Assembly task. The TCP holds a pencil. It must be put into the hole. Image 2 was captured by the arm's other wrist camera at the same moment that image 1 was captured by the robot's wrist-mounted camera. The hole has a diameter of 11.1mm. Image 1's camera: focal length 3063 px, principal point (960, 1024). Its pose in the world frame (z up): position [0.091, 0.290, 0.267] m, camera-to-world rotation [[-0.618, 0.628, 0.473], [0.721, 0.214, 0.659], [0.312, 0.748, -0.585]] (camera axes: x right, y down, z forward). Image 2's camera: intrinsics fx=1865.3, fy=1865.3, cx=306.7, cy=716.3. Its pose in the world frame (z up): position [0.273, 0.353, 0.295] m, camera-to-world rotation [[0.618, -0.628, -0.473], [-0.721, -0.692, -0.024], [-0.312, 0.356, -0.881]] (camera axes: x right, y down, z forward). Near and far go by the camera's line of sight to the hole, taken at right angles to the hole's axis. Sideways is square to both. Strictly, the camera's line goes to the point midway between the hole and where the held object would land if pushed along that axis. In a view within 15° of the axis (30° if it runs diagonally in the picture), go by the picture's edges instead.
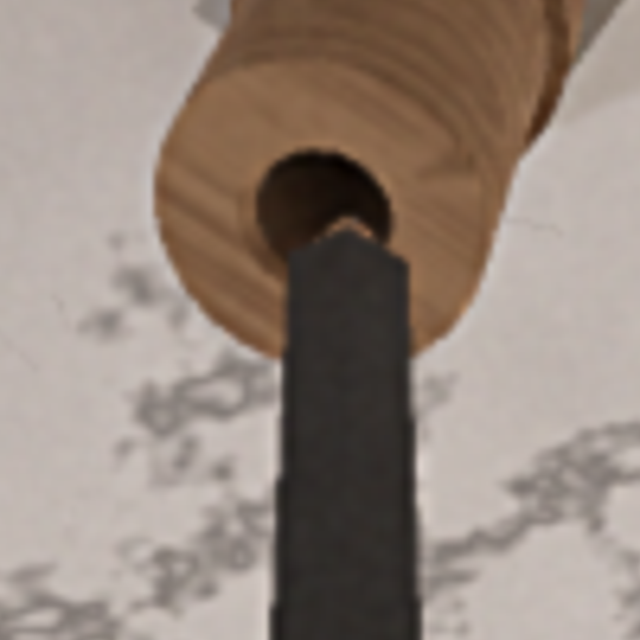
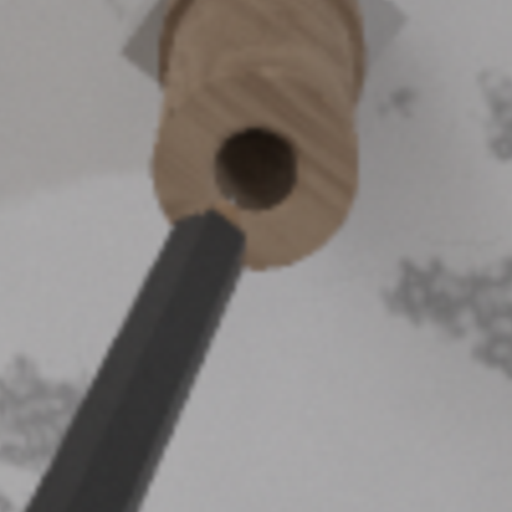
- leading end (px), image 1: (348, 223)
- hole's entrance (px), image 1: (321, 220)
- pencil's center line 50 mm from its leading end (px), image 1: (346, 500)
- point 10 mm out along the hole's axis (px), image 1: (300, 271)
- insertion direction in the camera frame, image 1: [0.00, -0.60, 0.80]
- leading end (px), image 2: (230, 200)
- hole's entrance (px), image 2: (255, 173)
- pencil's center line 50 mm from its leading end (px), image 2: (142, 388)
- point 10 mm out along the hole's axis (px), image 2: (253, 203)
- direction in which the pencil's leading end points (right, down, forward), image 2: [0.16, -0.62, 0.77]
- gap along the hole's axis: 4.7 mm
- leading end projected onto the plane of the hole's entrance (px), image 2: (231, 187)
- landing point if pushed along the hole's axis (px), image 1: (357, 200)

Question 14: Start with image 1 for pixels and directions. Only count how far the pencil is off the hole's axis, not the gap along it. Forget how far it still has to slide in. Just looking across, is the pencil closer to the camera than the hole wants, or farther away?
closer

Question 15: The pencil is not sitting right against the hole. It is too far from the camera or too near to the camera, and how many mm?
Too near to the camera, by 3.0 mm.

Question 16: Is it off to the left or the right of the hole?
right

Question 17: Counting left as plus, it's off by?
-1.9 mm

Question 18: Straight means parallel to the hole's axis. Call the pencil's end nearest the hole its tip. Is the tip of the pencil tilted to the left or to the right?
The tip is tilted to the left.

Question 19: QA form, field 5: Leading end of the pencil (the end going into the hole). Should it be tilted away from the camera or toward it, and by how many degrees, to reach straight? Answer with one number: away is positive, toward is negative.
-5.6°
